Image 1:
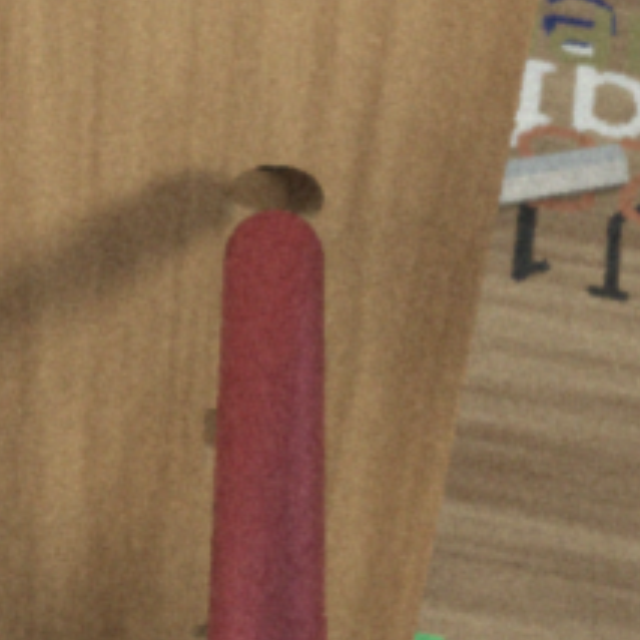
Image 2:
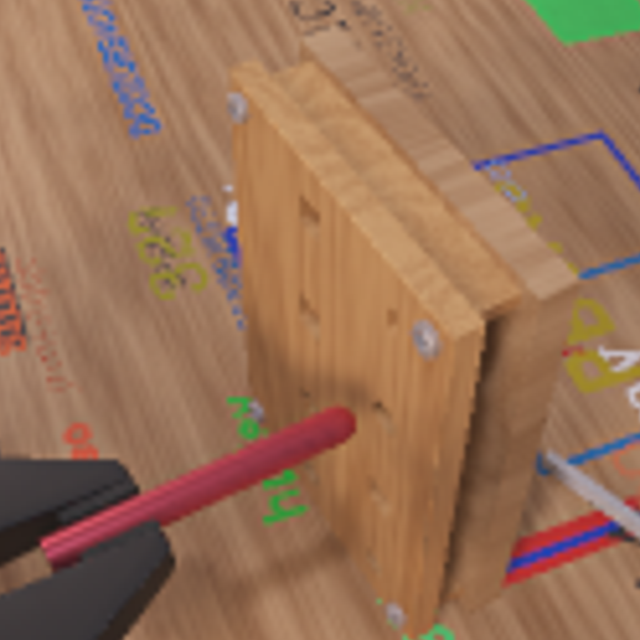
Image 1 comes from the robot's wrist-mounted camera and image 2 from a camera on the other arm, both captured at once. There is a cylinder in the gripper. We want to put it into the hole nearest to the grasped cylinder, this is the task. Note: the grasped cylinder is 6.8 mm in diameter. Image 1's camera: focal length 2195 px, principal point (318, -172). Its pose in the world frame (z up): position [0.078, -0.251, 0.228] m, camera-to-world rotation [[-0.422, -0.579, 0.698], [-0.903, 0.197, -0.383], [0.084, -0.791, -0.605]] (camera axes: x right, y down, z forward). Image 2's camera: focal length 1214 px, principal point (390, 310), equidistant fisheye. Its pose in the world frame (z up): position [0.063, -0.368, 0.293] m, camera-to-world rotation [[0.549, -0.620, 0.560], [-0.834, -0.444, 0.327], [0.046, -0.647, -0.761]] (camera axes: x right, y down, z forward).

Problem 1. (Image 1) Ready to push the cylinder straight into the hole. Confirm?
No. Move the cylinder 5 mm away from the viewer. Then guide it straight in.
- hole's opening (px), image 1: (274, 199)
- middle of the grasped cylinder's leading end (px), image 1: (274, 223)
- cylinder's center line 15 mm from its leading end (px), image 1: (271, 402)
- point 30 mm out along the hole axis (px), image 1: (272, 564)
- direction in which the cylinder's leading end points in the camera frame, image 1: [0.00, -0.61, 0.79]
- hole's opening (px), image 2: (384, 418)
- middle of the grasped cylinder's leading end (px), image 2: (354, 417)
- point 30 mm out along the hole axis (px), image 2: (240, 487)
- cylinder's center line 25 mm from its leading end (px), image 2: (229, 475)
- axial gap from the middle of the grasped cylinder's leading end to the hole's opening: 6 mm
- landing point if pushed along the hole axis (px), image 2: (384, 402)
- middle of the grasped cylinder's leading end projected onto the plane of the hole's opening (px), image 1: (275, 154)

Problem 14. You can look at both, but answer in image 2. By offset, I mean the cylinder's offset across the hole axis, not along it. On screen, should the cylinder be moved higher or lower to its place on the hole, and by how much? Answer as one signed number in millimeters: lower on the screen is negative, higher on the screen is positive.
-3 mm
